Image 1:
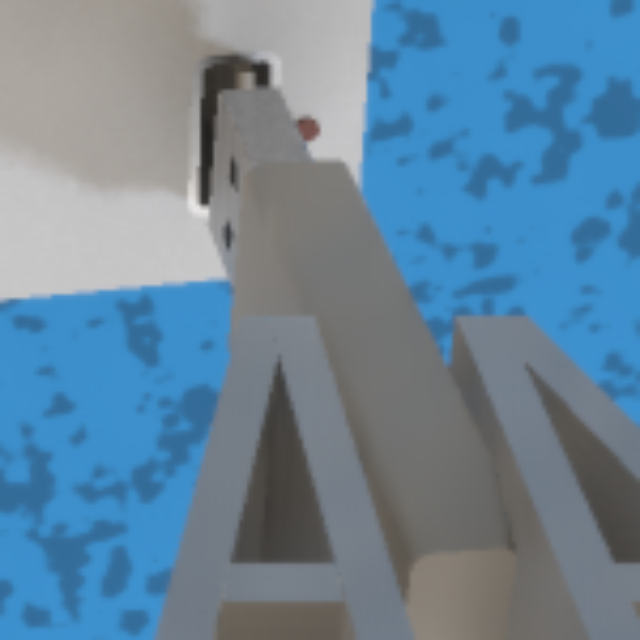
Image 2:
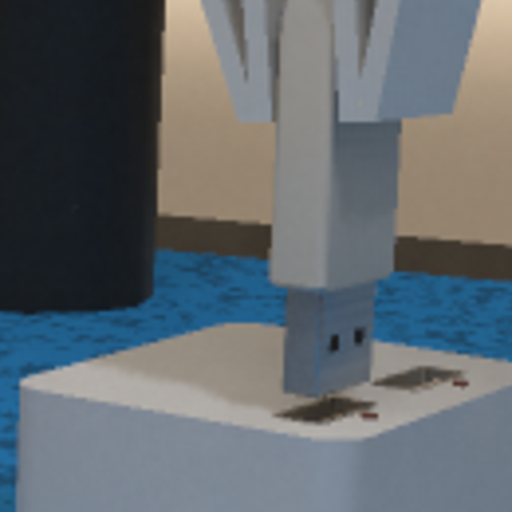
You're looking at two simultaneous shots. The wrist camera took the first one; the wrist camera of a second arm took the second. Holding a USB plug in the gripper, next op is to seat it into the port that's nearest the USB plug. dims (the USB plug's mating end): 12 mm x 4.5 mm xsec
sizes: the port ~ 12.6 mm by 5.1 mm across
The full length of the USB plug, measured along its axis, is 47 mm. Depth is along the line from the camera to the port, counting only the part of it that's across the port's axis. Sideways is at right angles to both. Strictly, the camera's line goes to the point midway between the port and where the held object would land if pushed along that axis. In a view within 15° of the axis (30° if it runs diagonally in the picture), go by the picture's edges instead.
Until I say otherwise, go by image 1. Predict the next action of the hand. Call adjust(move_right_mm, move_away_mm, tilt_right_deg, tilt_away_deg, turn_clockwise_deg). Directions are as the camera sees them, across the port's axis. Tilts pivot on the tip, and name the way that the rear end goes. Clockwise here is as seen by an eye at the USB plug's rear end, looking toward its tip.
adjust(0.1, -0.2, 0, 0, -2)
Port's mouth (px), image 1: (233, 135)
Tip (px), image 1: (242, 156)
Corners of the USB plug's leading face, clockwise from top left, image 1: (217, 88), (279, 85), (266, 222), (206, 226)
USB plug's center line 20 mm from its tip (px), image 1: (317, 330)
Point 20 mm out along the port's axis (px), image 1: (306, 303)
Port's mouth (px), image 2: (326, 410)
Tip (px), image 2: (326, 387)
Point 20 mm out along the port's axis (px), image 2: (335, 232)
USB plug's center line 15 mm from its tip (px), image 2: (333, 253)
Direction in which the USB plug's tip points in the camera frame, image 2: [-0.04, 0.99, 0.16]
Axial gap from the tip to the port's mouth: 3 mm
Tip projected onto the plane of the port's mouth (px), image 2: (325, 410)
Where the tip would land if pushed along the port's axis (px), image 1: (233, 137)
